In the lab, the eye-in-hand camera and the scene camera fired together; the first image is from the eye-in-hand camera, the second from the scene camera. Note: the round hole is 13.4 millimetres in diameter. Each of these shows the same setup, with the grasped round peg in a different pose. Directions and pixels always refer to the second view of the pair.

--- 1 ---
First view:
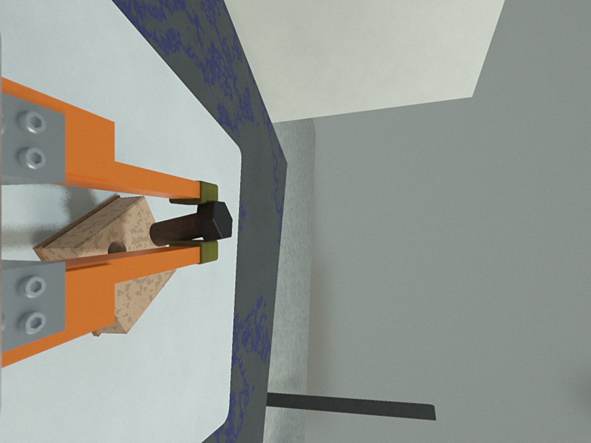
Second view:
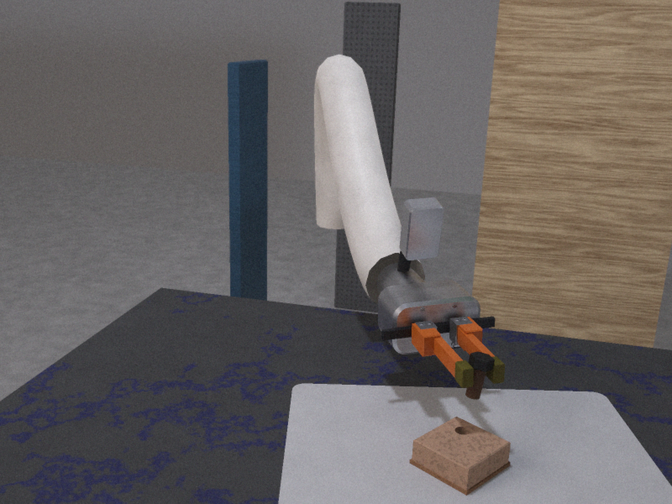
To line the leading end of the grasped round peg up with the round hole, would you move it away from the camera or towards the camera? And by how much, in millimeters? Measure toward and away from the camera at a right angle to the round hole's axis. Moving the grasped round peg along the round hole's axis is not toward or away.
towards, 8.5 mm
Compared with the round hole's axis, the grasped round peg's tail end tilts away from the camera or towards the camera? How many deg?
away, 4°
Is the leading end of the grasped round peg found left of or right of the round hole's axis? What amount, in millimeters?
right, 5.7 mm
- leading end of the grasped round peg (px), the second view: [472, 396]
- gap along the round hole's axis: 30.4 mm

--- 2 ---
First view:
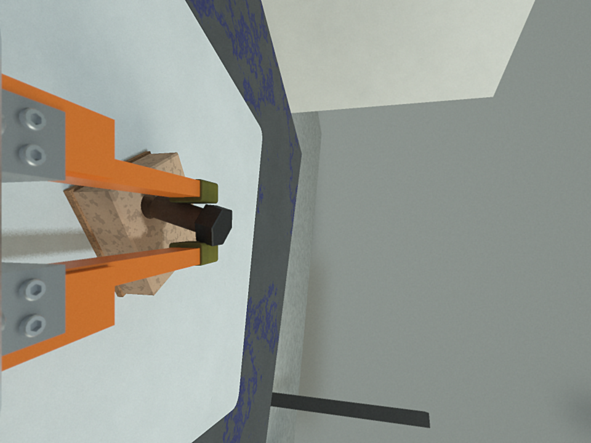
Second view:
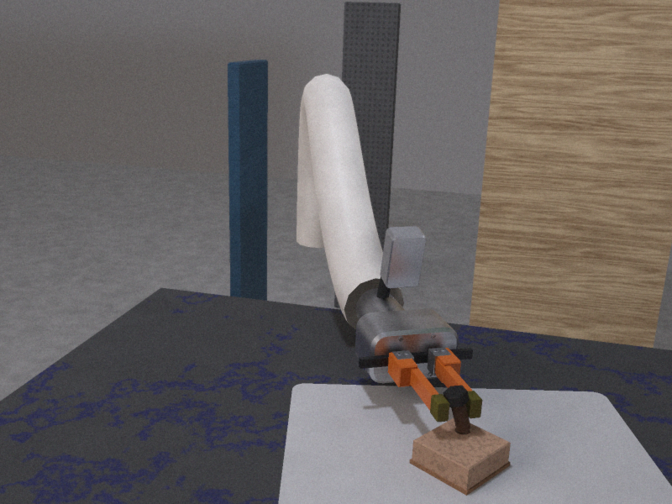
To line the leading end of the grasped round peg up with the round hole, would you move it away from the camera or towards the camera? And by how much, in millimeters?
away, 1.8 mm
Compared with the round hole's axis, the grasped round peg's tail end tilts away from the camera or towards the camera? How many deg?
towards, 7°
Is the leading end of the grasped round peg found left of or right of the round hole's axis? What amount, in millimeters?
right, 0.6 mm
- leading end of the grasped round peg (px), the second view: [463, 427]
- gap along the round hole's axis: 3.9 mm
